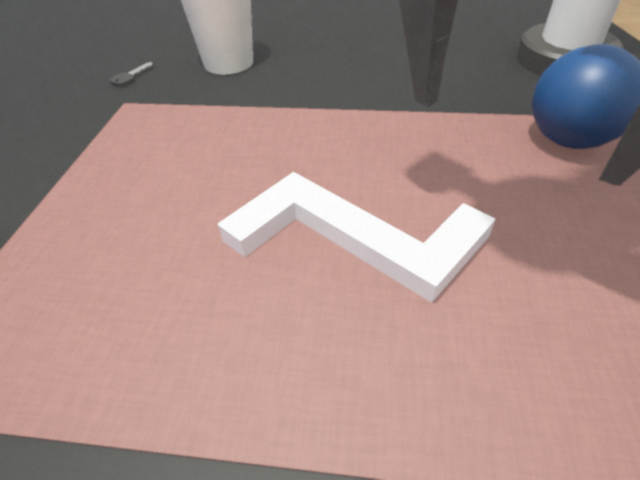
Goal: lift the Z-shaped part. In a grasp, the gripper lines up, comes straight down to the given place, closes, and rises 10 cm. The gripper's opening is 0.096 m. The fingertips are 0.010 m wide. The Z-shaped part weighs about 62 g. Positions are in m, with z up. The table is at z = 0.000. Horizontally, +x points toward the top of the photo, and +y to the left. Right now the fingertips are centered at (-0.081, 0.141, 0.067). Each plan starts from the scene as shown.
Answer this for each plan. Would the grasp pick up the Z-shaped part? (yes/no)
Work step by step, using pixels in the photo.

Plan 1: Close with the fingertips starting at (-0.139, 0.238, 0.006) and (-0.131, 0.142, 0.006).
Open fingertips: (328, 298) and (503, 283)
Their height above the table: 0.006 m
Way in: clear.
The fingers overlap it by 0.009 m from their tips.
They meet a corner or a slope.
That's too steep for friction to hold.
Answer: no

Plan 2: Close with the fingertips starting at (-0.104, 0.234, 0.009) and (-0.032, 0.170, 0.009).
Open fingertips: (334, 247) and (423, 169)
Their height above the table: 0.009 m
Way in: clear.
The fingers overlap it by 0.006 m from their tips.
Width at the pads: 0.020 m
Once gripped, the pads press on it head-on.
Weight: about 62 g
Center of mass: (354, 230), 0.000 m horizontally from the middle of where it's gripped
The pads can hold that.
Answer: yes

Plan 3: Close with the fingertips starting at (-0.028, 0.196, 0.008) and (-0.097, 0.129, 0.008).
Open fingertips: (385, 168) and (509, 235)
Their height above the table: 0.008 m
Way in: clear.
The fingers overlap it by 0.007 m from their tips.
Width at the pads: 0.021 m
Once gripped, the pads press on it about 5° from head-on.
Weight: about 62 g
Center of mass: (354, 230), 0.076 m horizontally from the middle of where it's gripped
The pads can hold that.
Answer: yes

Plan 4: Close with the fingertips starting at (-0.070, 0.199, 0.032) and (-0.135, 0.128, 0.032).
Open fingertips: (390, 179) and (548, 256)
Their height above the table: 0.032 m
Way in: clear.
Between the pads: nothing. They close 0.016 m short of it.
Answer: no

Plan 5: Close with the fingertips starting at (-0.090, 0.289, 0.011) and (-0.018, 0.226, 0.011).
Open fingertips: (243, 231) and (343, 158)
Their height above the table: 0.011 m
Way in: a finger hits the Z-shaped part at (237, 223).
Answer: no
